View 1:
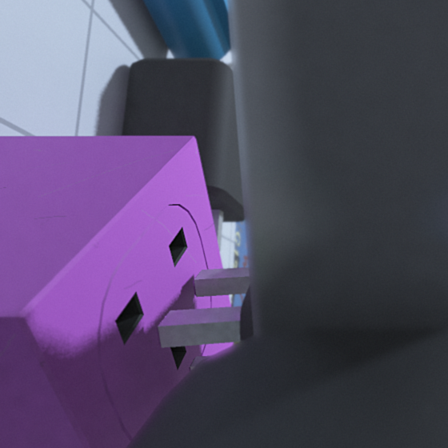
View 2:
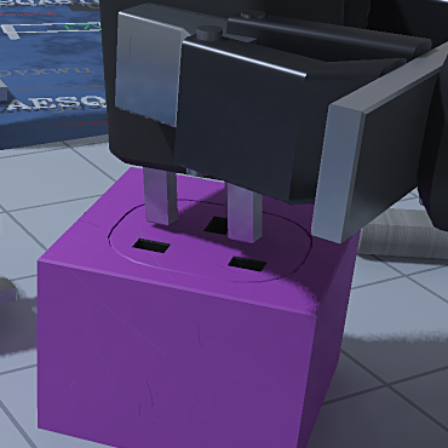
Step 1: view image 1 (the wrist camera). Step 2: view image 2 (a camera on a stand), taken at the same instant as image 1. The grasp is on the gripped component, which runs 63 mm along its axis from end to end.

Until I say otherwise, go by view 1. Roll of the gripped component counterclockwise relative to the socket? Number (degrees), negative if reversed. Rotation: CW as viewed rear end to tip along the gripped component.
-16
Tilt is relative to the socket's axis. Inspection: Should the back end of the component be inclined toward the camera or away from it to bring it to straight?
The back end should be inclined 5° toward the camera.
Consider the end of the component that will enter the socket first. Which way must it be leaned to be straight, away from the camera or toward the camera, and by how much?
Away from the camera, 5°
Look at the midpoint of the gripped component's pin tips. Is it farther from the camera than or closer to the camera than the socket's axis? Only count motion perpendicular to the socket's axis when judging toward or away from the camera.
farther
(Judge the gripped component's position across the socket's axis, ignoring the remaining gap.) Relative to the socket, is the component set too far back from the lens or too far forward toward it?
Too far back from the lens, 4.0 mm.
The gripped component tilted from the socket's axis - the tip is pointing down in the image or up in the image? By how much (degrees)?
down, 4°
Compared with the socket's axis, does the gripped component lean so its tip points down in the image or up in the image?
down
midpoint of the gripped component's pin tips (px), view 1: x=188, y=346
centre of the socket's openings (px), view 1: x=168, y=317
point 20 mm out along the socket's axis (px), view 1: x=269, y=317
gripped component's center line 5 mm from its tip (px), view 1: x=213, y=344
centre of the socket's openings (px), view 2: x=210, y=237
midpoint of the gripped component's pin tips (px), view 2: x=224, y=216
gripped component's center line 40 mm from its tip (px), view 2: x=221, y=39
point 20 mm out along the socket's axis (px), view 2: x=218, y=154
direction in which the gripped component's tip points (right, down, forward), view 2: [0.07, 0.87, 0.49]
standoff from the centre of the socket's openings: 2.8 mm
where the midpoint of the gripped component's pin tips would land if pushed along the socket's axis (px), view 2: x=223, y=227
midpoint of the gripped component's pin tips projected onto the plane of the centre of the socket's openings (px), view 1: x=174, y=346
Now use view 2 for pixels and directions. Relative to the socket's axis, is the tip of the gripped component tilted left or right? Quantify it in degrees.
right, 6°
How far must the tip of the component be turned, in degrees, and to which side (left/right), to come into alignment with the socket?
6 degrees, left
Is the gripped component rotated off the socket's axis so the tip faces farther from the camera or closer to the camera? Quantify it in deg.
closer, 2°
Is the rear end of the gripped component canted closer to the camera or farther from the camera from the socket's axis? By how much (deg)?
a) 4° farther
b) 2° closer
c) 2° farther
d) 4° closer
c
